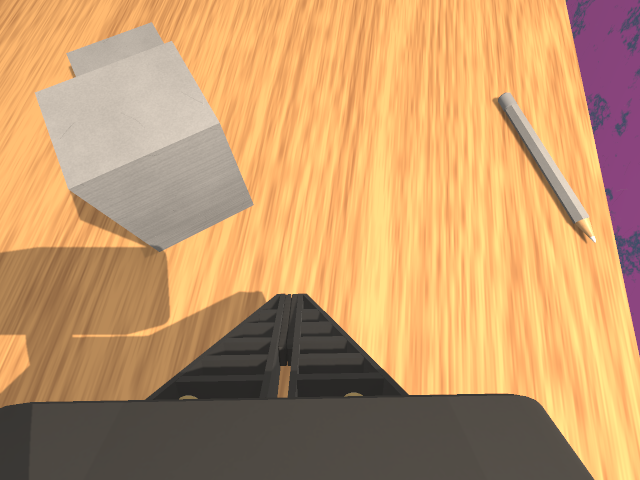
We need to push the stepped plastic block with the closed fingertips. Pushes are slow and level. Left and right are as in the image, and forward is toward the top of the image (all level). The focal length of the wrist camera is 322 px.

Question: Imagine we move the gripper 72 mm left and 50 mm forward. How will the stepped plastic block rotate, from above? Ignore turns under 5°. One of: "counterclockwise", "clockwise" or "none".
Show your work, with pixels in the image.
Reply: The push goes from [292, 301] to [132, 188].
In the image, it goes mostly left.
The center of mass is at [156, 136]. Projected to the push's height, it's at [140, 114].
The push's line passes below the center of mass.
Pushing left, below the center of mass, turns it clockwise.
Answer: clockwise
